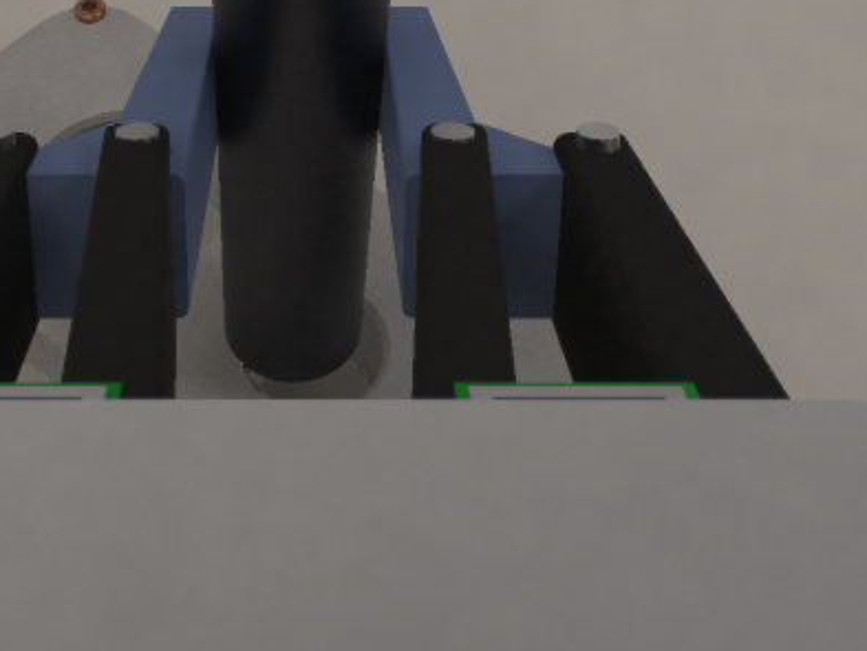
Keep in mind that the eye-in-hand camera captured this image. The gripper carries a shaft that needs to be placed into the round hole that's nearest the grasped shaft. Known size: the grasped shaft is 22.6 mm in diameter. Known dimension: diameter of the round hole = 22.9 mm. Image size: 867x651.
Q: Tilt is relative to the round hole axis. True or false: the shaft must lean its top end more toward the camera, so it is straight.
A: True
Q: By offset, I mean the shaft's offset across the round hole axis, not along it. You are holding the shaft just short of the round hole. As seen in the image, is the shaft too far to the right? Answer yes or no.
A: No
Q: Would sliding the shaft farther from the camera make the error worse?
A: Yes
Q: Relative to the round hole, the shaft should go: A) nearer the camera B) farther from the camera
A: A
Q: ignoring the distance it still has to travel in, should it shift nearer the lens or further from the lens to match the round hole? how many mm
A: nearer the lens, 1.6 mm
